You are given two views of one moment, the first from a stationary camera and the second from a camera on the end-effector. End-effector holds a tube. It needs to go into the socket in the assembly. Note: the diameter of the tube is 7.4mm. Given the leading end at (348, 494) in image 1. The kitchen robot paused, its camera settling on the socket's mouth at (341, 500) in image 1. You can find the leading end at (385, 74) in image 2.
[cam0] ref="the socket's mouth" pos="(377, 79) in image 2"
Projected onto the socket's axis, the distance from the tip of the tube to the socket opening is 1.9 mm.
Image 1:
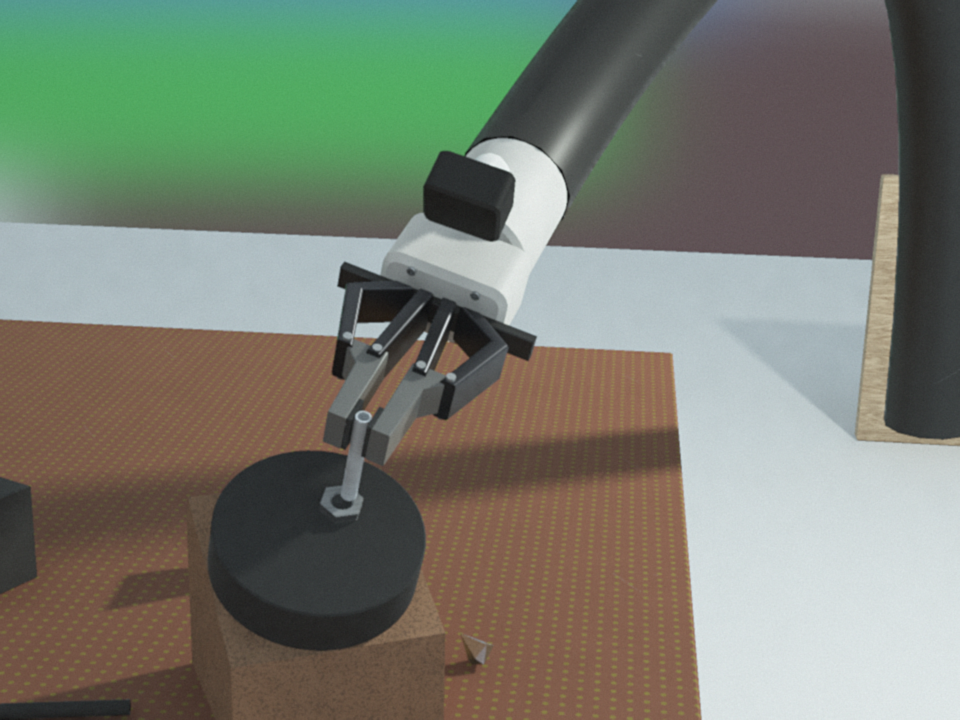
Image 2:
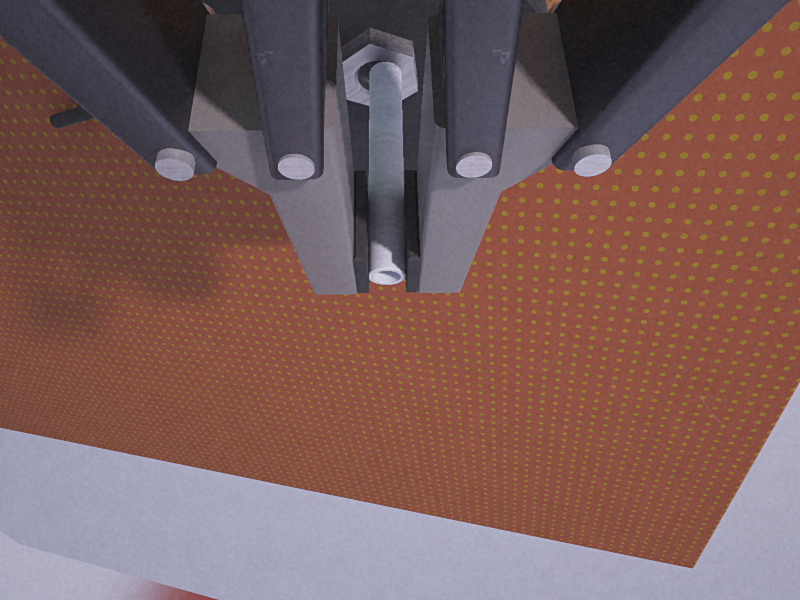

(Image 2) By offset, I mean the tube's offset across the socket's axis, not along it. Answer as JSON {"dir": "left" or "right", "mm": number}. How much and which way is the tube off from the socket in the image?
{"dir": "right", "mm": 1.8}
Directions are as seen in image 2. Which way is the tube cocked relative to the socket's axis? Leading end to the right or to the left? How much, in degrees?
0°
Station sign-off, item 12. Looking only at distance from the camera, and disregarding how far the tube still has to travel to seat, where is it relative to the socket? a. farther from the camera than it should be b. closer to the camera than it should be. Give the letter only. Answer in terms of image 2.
b
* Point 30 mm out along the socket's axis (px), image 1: (350, 457)
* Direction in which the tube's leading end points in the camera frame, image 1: [-0.18, 0.72, 0.67]
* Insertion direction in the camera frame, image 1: [-0.19, 0.72, 0.67]
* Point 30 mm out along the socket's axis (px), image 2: (378, 183)
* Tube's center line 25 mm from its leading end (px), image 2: (386, 162)
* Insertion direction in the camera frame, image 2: [-0.02, -0.92, 0.40]
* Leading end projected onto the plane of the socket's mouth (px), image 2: (385, 68)
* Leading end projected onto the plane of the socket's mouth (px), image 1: (348, 497)
